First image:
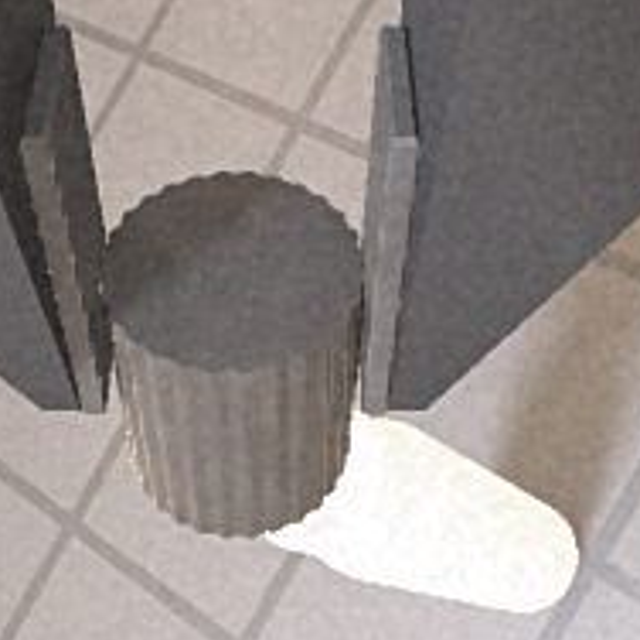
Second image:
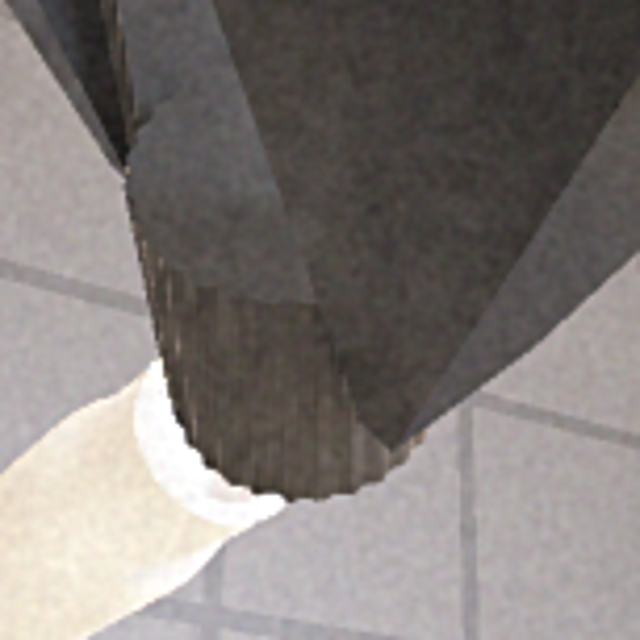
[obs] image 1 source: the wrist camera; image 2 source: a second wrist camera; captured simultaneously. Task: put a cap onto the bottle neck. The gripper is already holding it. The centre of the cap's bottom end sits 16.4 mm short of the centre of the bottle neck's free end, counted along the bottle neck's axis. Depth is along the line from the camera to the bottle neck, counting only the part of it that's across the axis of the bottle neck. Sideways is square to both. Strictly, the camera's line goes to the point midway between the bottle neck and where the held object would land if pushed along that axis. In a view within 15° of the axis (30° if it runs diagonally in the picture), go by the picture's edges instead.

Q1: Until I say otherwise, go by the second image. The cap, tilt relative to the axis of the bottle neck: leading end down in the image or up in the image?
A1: Down

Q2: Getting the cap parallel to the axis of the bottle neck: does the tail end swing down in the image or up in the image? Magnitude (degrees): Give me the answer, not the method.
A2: Down, 27 deg

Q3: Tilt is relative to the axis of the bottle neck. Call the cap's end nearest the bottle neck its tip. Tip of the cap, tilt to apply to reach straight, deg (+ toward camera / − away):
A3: 19°

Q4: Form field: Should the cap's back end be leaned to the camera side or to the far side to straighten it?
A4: The back end should be leaned 19° to the far side.

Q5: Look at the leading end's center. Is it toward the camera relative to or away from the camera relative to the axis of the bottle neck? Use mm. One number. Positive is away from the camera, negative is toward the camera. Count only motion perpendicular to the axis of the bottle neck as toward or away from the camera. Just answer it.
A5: -1

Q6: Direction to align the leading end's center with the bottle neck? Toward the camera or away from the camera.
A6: Away
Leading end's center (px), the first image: [240, 440]
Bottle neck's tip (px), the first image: [307, 472]
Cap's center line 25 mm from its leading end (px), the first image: [233, 293]
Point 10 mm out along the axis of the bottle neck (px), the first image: [272, 458]
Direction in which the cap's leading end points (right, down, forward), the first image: [0.00, 0.60, 0.80]
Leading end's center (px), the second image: [305, 380]
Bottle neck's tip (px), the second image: [225, 428]
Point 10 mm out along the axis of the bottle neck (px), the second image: [274, 394]
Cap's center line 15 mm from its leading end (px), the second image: [298, 281]
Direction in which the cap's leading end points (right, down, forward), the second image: [0.00, 0.60, 0.80]
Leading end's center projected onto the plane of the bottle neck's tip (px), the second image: [221, 439]
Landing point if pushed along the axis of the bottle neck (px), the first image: [301, 465]

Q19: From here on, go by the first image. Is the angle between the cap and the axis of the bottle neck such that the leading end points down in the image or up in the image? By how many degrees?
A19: Down, 30 deg

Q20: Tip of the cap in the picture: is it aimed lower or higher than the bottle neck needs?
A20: lower
